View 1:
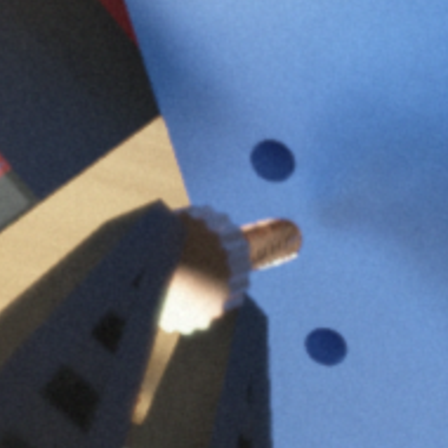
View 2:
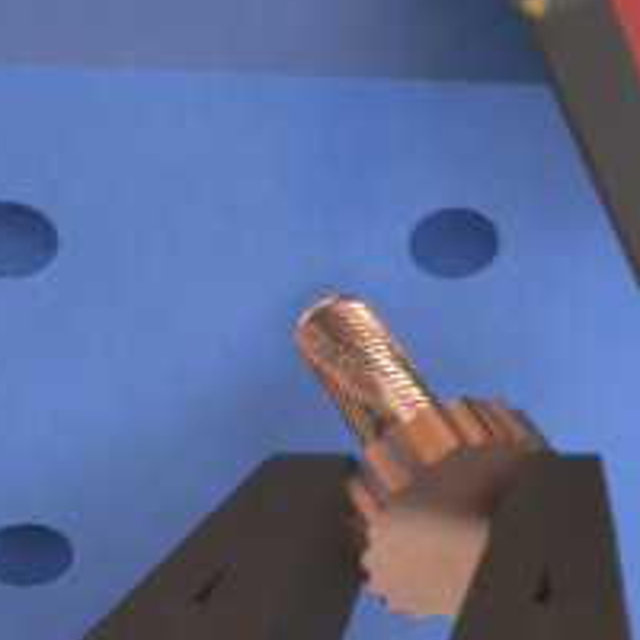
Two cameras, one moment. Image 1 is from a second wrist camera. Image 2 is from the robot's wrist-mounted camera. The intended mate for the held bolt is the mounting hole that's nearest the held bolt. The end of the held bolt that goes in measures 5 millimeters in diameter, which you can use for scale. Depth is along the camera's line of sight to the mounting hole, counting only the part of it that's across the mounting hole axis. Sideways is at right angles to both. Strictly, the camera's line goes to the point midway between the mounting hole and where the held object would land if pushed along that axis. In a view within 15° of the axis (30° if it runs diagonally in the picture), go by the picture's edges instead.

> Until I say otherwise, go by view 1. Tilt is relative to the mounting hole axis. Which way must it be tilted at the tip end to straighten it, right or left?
left

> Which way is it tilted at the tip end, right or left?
right

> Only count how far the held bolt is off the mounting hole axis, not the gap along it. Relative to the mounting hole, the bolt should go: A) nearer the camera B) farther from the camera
A

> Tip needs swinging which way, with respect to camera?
Toward the camera.

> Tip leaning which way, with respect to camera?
Away from the camera.
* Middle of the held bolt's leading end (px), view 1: (284, 238)
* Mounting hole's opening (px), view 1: (272, 161)
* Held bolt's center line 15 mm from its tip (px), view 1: (213, 260)
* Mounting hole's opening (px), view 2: (454, 243)
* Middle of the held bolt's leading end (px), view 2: (333, 327)
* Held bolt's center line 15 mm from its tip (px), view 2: (427, 463)
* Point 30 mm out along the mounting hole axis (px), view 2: (490, 569)
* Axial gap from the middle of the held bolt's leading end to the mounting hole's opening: 6 mm
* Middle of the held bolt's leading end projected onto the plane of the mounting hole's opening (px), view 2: (332, 267)
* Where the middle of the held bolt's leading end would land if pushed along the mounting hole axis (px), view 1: (303, 214)
